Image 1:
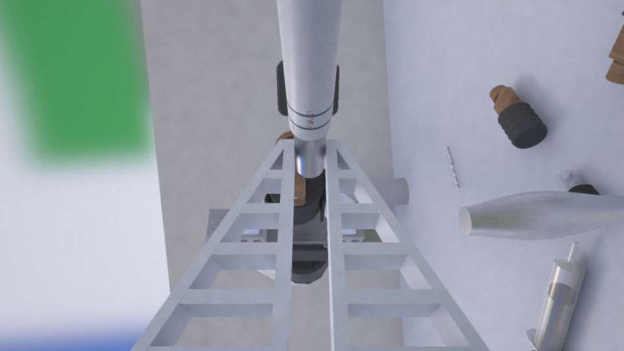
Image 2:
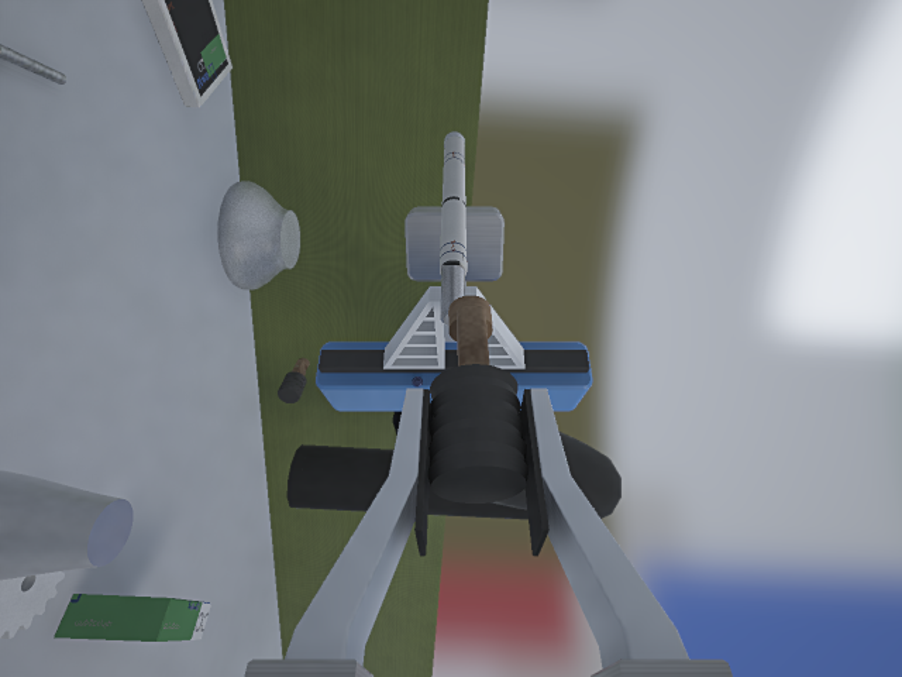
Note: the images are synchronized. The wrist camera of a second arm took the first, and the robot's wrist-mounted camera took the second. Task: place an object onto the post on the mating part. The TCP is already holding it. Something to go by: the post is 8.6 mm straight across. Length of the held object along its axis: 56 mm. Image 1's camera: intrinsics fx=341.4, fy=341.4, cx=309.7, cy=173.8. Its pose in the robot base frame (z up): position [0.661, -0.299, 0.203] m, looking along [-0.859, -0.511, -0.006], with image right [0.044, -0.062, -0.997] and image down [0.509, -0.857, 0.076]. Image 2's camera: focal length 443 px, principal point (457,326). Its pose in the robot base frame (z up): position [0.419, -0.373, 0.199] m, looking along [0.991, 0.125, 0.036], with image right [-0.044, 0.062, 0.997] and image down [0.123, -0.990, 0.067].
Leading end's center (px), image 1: (294,146)
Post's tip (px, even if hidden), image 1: (310,167)
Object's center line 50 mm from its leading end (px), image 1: (296,198)
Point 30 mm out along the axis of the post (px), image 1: (310,200)
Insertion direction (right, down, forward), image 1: [0.00, -0.42, -0.91]
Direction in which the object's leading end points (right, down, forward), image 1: [0.02, -0.42, -0.91]
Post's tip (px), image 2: (452,320)
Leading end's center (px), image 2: (469,309)
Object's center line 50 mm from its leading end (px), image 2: (477,461)
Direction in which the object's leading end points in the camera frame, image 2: [-0.02, -0.75, 0.66]
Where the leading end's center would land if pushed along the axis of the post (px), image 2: (469,298)
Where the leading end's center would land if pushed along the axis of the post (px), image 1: (293,138)

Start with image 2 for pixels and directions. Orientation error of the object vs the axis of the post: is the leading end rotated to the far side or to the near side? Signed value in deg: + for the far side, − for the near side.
0

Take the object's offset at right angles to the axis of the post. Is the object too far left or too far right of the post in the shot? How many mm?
Right, 5.6 mm

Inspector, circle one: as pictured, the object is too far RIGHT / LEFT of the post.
Right

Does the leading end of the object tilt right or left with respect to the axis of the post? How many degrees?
Left, 1°

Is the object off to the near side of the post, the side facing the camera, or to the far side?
near

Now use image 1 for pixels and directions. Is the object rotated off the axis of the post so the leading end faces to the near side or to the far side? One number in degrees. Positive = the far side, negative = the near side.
0

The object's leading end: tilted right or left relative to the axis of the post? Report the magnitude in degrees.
Right, 1°
